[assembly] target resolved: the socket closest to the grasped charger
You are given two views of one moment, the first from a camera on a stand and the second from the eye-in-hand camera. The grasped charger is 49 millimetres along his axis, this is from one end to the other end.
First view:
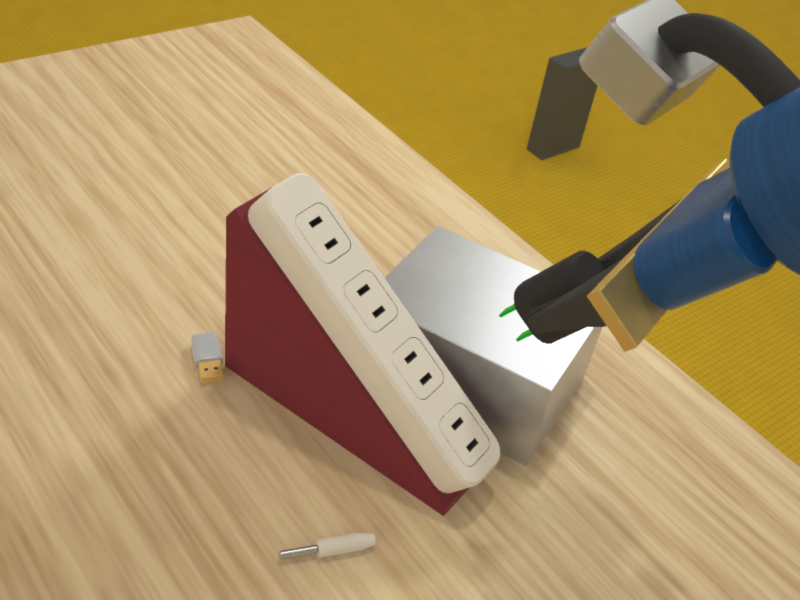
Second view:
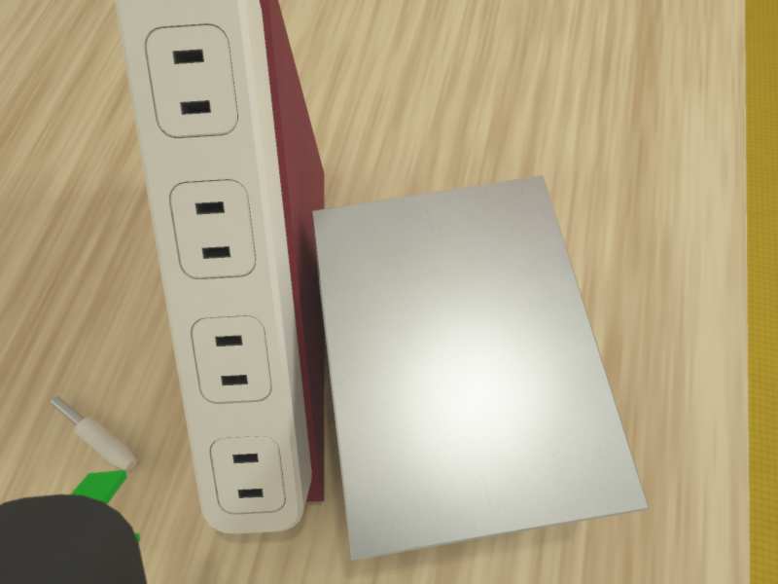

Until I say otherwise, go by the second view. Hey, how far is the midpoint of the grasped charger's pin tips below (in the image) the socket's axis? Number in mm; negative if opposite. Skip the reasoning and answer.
0.4
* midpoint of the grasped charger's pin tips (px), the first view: (510, 325)
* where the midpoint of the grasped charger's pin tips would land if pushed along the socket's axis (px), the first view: (418, 369)
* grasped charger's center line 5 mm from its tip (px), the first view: (518, 321)
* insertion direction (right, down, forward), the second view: [0.00, -0.24, 0.97]
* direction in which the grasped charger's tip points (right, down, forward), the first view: [-0.61, 0.37, 0.70]
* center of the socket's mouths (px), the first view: (418, 368)
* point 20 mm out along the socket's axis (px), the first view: (443, 356)
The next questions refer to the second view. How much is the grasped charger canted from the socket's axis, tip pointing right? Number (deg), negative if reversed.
-4
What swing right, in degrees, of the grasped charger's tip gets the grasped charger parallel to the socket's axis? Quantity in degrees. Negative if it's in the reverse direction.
4
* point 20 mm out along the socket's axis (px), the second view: (209, 388)
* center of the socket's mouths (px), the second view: (231, 360)
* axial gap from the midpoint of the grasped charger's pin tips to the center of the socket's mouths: 67.9 mm
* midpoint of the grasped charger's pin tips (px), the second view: (116, 505)
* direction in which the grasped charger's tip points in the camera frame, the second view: [-0.06, -0.24, 0.97]
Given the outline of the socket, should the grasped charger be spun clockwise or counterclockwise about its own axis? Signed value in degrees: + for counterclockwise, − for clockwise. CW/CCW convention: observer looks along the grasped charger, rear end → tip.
0
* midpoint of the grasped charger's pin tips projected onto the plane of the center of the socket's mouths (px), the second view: (231, 362)
